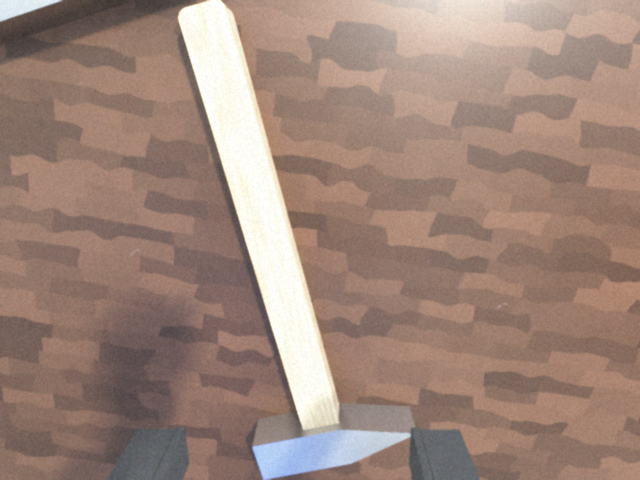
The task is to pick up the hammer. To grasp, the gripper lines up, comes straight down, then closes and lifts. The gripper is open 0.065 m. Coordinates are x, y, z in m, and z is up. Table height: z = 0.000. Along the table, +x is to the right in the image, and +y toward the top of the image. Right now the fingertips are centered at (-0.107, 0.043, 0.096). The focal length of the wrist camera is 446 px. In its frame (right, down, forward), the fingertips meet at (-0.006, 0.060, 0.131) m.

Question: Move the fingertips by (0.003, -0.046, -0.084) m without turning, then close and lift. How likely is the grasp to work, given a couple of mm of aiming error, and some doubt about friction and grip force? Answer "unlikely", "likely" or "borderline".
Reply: borderline

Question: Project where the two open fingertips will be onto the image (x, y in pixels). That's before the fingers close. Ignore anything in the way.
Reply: (250, 400) and (380, 400)

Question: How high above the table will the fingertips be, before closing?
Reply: 0.012 m

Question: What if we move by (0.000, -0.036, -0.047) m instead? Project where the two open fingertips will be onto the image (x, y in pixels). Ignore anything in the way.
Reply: (229, 433) and (384, 433)

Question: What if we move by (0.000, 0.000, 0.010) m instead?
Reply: (176, 470) and (415, 471)

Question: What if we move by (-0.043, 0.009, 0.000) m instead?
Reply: (38, 416) and (261, 416)

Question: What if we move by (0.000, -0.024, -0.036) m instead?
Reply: (221, 428) and (389, 428)

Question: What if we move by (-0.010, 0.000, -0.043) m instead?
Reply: (196, 363) and (364, 363)

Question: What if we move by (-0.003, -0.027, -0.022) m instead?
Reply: (205, 463) and (386, 464)
